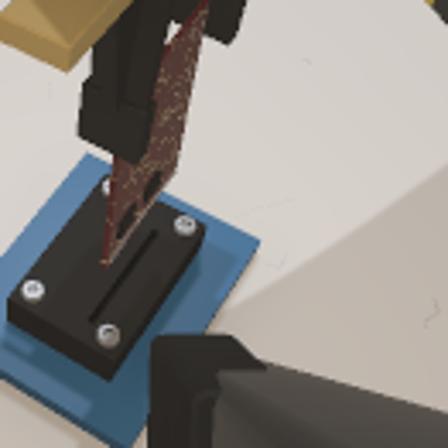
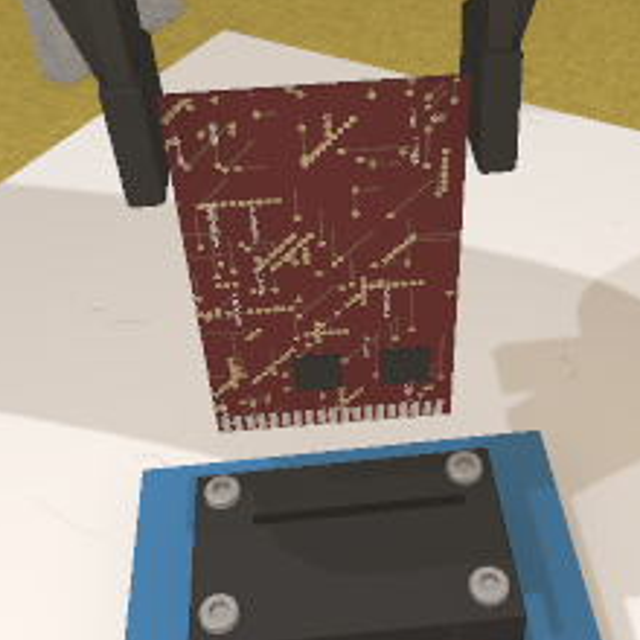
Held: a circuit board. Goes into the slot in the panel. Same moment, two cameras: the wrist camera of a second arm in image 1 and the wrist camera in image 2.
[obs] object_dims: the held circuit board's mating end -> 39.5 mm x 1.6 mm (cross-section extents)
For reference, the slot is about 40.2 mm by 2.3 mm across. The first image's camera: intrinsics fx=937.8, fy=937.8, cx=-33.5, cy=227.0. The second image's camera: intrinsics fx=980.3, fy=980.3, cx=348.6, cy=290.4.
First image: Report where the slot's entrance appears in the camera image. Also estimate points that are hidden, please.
(124, 275)
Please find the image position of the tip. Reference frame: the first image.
(139, 218)
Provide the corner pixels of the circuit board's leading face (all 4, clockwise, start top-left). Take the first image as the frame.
(170, 170), (175, 173), (106, 269), (101, 266)
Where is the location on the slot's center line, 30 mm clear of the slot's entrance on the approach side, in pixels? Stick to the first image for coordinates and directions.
(137, 216)
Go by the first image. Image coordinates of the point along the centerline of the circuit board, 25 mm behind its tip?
(148, 162)
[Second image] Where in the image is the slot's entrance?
(359, 509)
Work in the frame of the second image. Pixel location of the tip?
(334, 420)
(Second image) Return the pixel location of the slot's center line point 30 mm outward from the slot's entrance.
(349, 401)
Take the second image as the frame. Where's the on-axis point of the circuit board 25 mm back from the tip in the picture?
(328, 315)
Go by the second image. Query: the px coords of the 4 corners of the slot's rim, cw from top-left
(252, 515), (464, 493), (466, 503), (252, 525)
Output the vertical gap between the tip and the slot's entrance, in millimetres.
25.9
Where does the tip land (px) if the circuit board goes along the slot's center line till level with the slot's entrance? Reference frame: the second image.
(344, 511)
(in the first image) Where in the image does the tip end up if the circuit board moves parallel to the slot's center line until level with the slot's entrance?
(128, 268)
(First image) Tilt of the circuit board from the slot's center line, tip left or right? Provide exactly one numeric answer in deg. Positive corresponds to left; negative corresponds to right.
-2
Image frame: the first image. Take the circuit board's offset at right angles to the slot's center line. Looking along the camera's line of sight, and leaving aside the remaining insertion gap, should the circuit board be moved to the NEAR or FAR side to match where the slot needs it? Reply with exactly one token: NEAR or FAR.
NEAR
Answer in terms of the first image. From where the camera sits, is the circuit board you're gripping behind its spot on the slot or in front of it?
Behind
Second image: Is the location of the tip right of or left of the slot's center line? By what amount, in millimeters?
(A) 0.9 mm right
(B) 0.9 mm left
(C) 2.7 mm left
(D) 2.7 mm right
C
